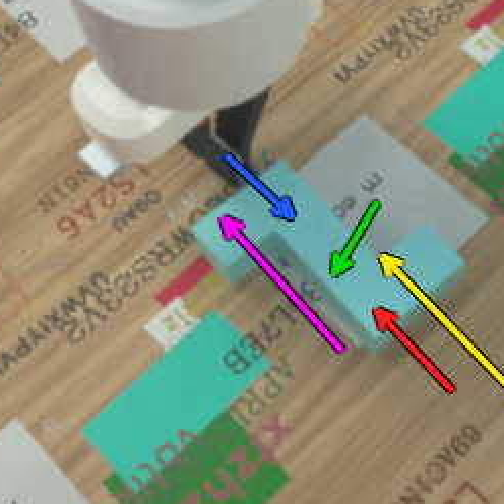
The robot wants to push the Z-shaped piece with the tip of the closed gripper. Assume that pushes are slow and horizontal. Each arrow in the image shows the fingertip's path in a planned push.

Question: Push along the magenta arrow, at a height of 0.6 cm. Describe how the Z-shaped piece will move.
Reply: It slides, and turns clockwise by about 20° (seen from above).
